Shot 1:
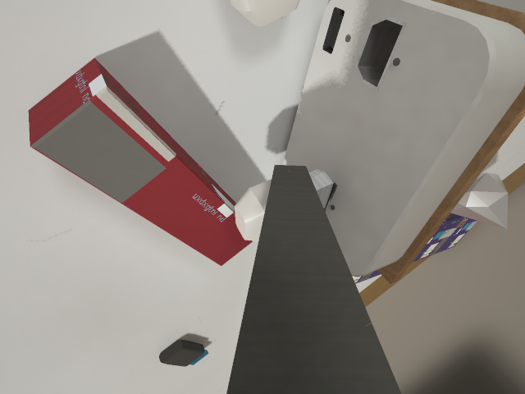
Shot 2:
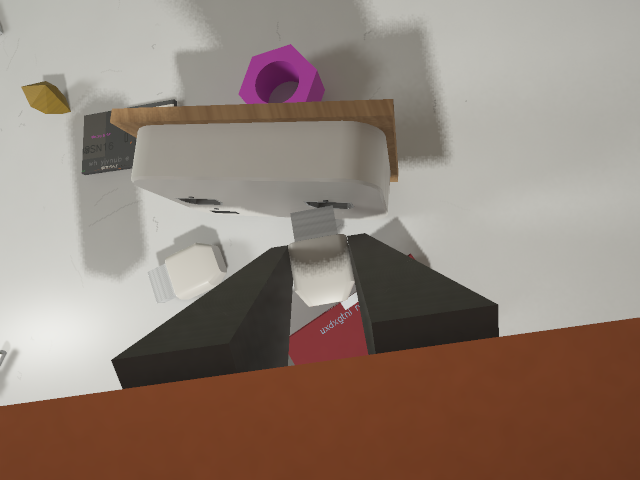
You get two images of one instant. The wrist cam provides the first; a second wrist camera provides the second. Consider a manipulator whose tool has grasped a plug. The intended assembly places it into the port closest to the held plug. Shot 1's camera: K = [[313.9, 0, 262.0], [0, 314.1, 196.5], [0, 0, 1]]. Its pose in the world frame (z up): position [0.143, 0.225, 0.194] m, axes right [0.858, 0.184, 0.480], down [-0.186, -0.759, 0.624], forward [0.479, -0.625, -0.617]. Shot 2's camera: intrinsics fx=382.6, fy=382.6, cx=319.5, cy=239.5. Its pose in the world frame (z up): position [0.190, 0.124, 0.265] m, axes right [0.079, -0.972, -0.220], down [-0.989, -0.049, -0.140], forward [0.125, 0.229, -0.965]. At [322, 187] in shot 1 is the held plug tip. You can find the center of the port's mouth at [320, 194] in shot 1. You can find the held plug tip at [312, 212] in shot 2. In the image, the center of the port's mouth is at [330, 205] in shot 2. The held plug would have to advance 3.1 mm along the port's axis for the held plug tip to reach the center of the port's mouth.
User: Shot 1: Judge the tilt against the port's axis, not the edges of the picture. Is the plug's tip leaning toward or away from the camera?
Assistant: It's leaning toward the camera.
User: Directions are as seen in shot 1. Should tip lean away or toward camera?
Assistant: away
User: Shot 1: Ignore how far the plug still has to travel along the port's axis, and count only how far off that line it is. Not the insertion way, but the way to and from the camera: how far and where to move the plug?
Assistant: 6 mm farther from the camera
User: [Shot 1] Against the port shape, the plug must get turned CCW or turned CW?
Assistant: CCW
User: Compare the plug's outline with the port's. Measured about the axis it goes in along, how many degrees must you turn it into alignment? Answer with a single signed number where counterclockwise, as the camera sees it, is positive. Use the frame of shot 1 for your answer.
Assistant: +8.4 degrees
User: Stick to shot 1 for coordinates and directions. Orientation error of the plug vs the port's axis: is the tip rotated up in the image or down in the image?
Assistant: Up
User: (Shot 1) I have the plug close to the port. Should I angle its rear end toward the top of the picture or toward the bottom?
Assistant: Top
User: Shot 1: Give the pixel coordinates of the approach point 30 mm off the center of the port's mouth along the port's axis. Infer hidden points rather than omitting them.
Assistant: [253, 210]
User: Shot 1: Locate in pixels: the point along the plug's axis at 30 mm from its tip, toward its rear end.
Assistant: [249, 219]
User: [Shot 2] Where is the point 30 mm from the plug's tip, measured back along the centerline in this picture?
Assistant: [326, 293]
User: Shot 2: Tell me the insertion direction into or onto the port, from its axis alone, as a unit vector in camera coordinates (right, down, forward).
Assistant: [0.08, -0.99, 0.12]
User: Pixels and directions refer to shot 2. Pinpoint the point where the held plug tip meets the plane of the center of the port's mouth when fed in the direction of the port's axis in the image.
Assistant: [313, 203]
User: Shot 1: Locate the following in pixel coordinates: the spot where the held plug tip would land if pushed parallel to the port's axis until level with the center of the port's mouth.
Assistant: [328, 185]
